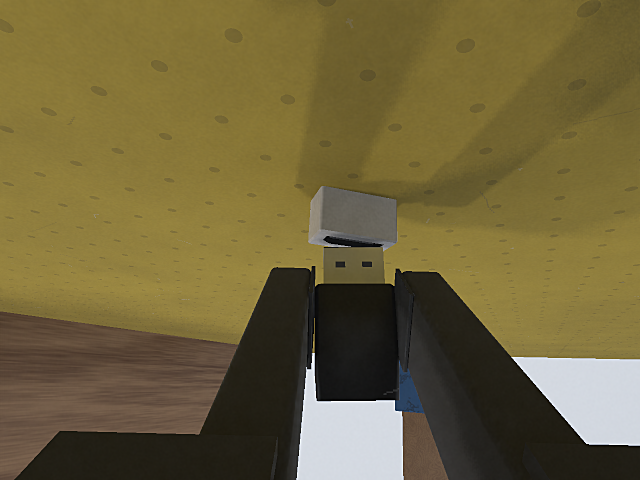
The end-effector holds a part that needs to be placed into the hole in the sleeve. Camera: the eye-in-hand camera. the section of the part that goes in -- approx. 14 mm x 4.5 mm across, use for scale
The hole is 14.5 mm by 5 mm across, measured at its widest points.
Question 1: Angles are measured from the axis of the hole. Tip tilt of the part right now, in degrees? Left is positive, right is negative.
+3°
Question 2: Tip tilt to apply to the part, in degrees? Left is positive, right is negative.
-3°
